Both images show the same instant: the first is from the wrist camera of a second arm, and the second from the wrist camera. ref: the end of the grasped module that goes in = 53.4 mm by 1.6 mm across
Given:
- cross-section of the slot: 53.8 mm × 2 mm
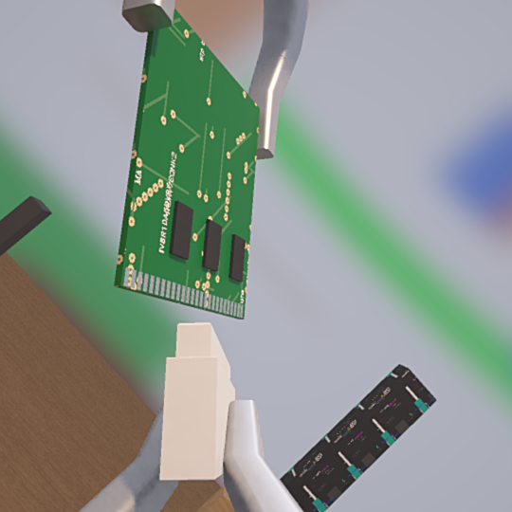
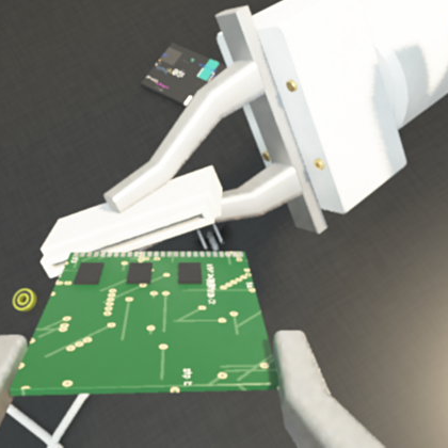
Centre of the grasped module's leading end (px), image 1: (191, 306)
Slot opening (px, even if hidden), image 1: (209, 348)
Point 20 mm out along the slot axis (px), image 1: (211, 273)
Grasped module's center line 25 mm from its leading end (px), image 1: (201, 205)
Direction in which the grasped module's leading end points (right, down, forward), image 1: [-0.06, 0.97, -0.22]
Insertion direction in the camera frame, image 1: [0.01, 0.94, -0.35]
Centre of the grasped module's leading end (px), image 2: (158, 253)
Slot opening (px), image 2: (125, 243)
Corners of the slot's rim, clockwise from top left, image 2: (50, 265), (200, 214), (203, 219), (53, 270)
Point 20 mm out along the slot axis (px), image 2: (113, 277)
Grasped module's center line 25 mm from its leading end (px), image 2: (155, 292)
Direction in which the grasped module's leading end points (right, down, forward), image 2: [-0.09, -0.26, 0.96]
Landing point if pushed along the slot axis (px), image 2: (161, 240)
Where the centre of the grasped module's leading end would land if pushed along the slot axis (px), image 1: (190, 340)
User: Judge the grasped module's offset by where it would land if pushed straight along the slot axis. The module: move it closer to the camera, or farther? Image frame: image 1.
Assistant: Farther
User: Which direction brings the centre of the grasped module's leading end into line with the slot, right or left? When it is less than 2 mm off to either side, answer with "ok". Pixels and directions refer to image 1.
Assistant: Right
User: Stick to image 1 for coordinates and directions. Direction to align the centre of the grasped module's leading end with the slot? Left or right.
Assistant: Right
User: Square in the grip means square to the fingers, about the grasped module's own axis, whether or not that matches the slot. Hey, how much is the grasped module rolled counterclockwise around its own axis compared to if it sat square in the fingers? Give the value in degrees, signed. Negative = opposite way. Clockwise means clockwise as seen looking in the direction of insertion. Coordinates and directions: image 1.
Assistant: -2
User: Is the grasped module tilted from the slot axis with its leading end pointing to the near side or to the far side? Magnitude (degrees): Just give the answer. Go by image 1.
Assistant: 8 degrees to the far side
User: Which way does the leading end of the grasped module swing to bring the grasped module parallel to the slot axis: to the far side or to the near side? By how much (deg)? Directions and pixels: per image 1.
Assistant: 8 degrees to the near side
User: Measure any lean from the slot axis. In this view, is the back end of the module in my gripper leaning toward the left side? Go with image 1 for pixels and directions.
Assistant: No
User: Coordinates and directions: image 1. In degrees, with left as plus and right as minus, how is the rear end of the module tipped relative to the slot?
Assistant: -3°
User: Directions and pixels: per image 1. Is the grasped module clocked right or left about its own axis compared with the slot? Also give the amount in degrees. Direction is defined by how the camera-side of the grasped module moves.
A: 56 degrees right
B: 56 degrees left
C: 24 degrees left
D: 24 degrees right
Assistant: C
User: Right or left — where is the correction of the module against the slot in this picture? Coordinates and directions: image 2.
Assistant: Left
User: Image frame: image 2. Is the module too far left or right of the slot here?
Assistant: right
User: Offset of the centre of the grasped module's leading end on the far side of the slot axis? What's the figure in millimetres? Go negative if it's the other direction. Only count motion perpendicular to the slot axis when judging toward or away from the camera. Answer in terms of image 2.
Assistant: -4.4
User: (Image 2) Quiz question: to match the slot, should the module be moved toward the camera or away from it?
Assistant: Away from it
